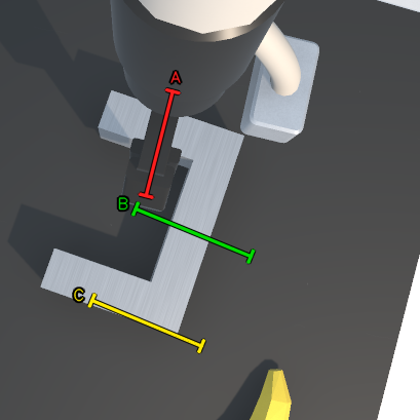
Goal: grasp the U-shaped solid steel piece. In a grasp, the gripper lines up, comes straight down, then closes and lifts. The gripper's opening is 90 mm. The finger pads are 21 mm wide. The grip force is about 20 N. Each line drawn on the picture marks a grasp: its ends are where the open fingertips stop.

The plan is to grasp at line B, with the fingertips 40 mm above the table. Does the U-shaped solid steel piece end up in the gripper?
No.
